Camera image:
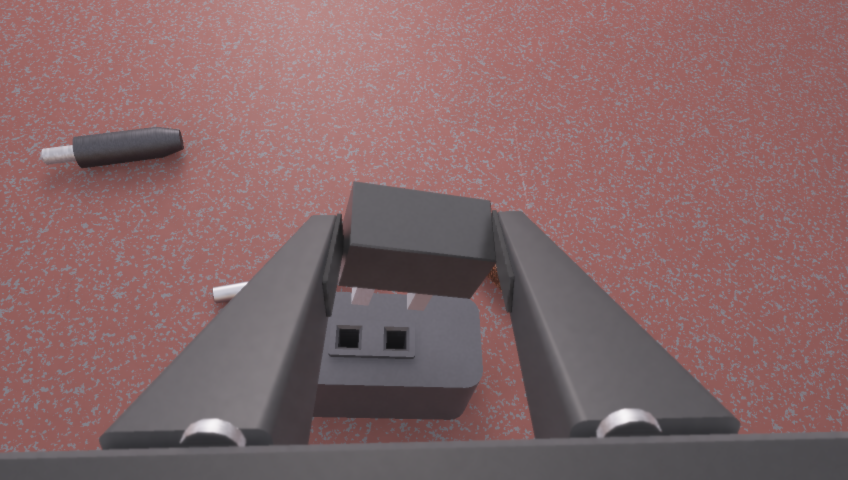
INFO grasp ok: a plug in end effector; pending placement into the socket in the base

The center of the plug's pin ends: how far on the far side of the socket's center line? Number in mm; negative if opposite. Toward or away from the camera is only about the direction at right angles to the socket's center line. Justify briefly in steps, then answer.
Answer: Lower end at (387, 299), socket at (372, 337)
Gap along the axis ≈ 26.1 mm
Pushed straight in, it lands at (383, 347)
Its miss has a component of 8.5 px toward the camera
Scale that way ≈ 3.73 px/mm
Offset = 8.5 / 3.73 = 2.3 mm
Answer: -2.3
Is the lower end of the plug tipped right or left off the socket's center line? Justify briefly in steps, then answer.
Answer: Lower end at (387, 299)
30 mm back along its center line: (423, 223)
If it were straight, that would be at (396, 219)
The difference has a component of 28.0 px right
At about 5.84 px/mm, that's 28.0 / 5.84 = 4.8 mm
Its back end leans asin(4.8 / 30) = 9° that way, so its lower end points left
Answer: left
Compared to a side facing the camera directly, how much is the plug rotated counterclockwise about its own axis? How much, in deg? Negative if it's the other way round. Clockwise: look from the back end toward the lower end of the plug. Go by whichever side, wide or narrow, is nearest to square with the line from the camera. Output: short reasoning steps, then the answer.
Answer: Across its lower end, its midline runs from (351, 296) to (423, 303)
Square to the camera, that would run from (354, 284) to (421, 315)
So it's rolled about 22° counterclockwise
Answer: 22
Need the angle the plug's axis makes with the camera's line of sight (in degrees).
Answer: 29 degrees
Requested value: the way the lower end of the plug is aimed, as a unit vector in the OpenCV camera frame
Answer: [-0.25, 0.52, 0.81]
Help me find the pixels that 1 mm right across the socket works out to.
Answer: 4.0
